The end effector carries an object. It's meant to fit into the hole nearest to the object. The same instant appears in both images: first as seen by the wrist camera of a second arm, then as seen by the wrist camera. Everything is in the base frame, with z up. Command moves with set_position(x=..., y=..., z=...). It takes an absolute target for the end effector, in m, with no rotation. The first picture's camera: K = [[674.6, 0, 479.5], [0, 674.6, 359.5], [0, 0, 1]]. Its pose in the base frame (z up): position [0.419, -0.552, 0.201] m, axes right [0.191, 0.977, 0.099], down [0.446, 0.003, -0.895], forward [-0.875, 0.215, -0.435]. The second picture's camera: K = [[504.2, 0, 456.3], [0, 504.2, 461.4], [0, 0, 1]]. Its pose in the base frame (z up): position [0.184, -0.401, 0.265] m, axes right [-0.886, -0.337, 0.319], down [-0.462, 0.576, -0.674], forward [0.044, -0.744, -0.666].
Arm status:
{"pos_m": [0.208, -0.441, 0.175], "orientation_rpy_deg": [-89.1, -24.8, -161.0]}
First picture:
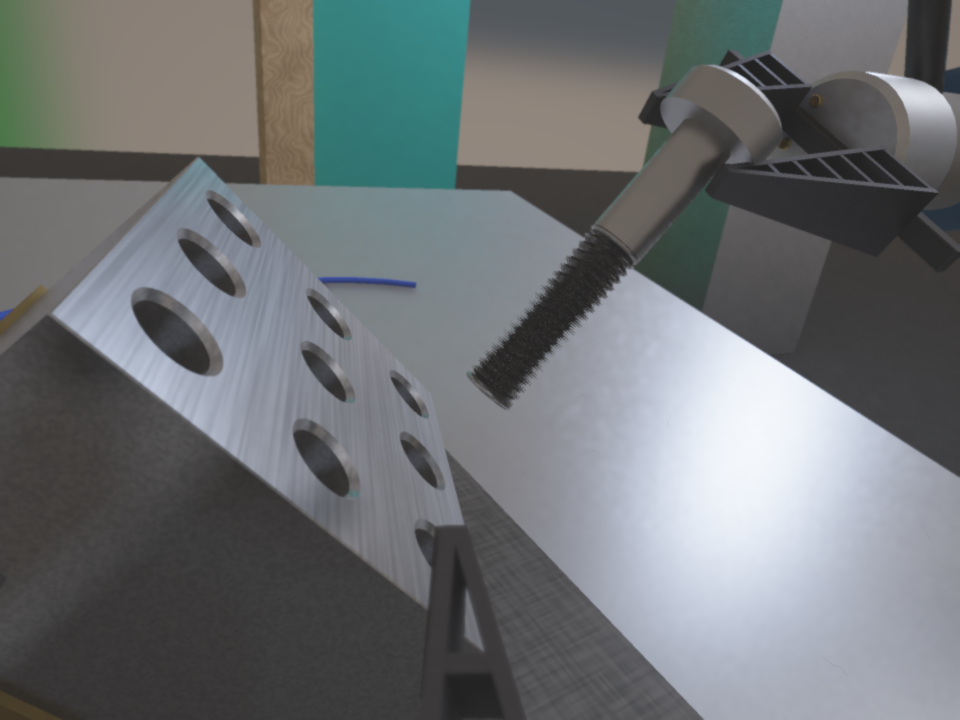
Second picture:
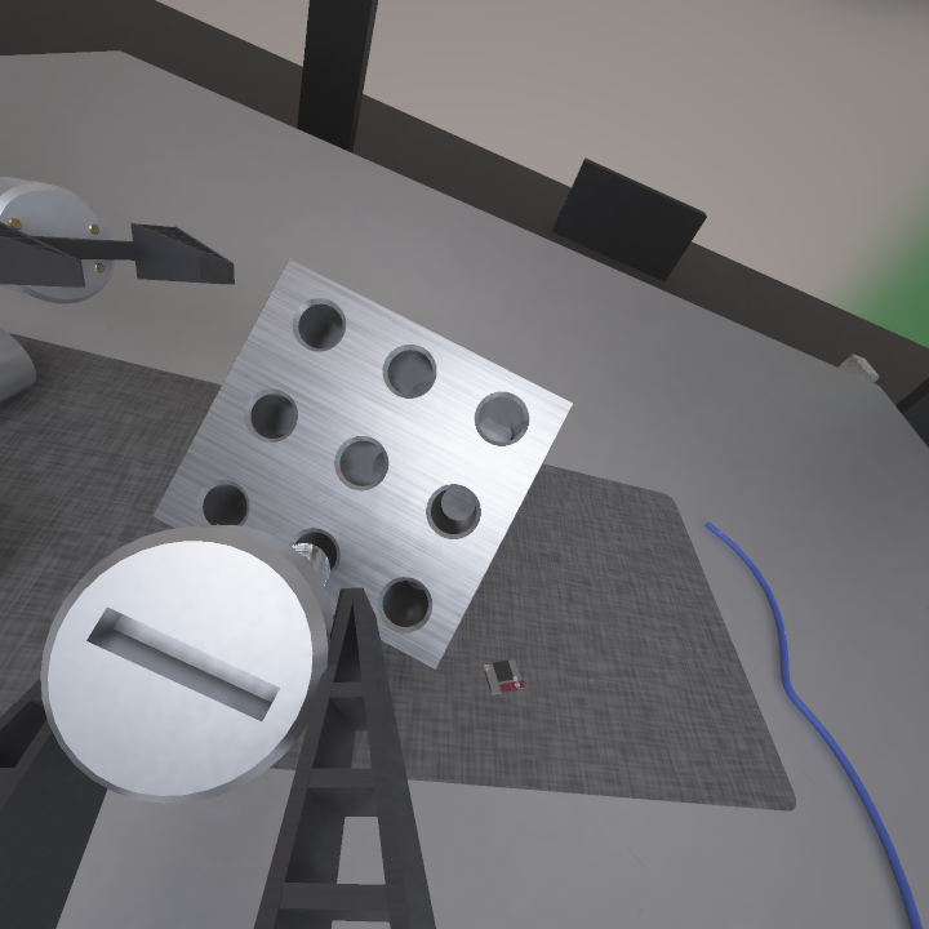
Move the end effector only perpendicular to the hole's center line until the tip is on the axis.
set_position(x=0.214, y=-0.439, z=0.173)
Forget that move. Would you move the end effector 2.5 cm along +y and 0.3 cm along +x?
set_position(x=0.211, y=-0.416, z=0.175)
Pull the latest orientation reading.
[-89.1, -24.8, -161.0]
